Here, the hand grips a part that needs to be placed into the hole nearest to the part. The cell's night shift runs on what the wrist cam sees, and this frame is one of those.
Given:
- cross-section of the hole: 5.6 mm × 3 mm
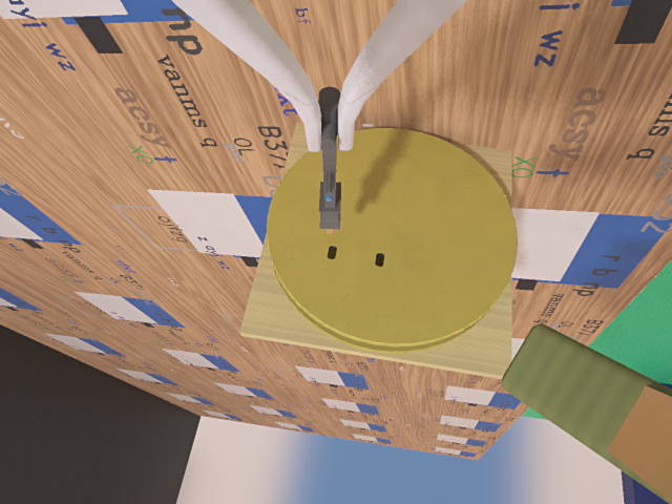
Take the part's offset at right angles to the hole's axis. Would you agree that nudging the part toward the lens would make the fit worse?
Yes

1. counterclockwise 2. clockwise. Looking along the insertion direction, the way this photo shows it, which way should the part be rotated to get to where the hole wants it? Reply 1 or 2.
2
